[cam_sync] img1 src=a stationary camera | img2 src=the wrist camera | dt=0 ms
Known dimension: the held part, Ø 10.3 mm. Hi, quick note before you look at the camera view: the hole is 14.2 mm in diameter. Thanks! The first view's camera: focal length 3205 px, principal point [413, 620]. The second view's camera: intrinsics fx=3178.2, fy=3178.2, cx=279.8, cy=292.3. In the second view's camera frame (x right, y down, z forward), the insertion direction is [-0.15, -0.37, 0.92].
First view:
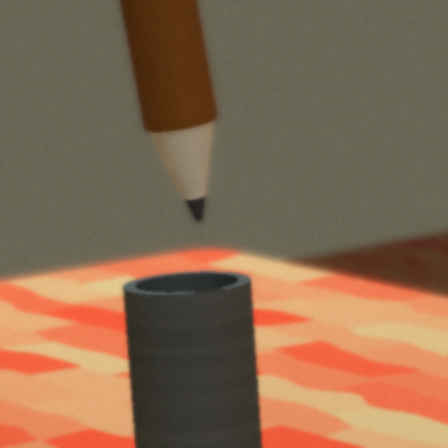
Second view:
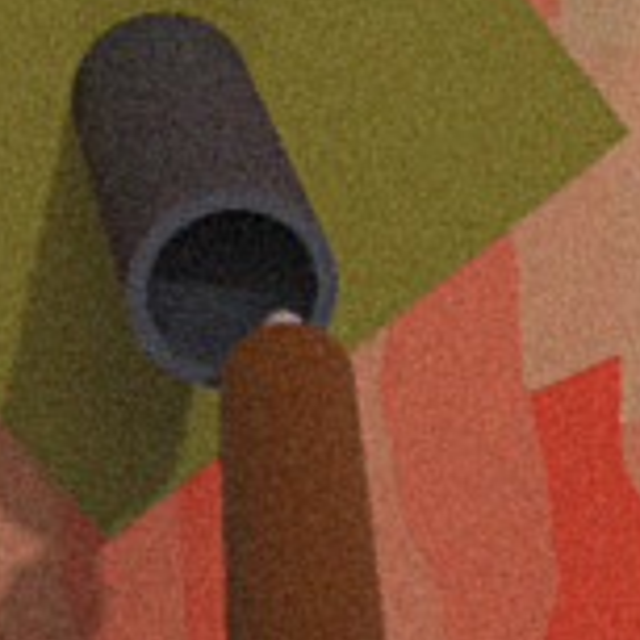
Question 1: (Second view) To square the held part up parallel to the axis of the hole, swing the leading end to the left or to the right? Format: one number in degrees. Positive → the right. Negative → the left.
-6.9

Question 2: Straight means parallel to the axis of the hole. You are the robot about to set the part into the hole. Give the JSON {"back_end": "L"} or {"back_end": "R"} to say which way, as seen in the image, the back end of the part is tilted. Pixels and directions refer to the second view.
{"back_end": "L"}

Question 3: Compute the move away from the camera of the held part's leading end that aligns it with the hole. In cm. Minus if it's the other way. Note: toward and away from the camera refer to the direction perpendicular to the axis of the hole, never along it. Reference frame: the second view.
0.0

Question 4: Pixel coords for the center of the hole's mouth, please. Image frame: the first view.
[186, 282]

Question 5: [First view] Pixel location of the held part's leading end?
[199, 221]

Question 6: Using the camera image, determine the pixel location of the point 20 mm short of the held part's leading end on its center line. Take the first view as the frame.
[172, 76]

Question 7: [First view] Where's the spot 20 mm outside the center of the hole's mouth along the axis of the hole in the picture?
[176, 135]

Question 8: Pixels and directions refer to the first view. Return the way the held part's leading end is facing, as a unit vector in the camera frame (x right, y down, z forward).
[0.16, 0.93, 0.34]

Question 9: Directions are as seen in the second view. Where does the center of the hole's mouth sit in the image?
[232, 290]

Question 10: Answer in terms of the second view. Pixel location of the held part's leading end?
[281, 312]

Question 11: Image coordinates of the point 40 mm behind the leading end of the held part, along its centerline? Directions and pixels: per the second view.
[298, 545]

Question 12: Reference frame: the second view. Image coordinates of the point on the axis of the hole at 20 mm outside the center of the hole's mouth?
[268, 388]

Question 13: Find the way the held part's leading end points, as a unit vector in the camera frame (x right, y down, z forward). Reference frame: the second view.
[-0.03, -0.39, 0.92]

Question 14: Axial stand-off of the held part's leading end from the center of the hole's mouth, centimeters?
0.8 cm

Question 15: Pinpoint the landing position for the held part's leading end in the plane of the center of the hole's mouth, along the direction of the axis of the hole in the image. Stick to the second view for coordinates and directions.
[266, 276]

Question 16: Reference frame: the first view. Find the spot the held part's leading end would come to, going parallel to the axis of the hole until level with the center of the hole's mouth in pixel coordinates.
[203, 278]

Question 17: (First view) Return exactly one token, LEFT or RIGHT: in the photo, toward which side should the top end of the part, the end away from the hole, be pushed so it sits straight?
RIGHT
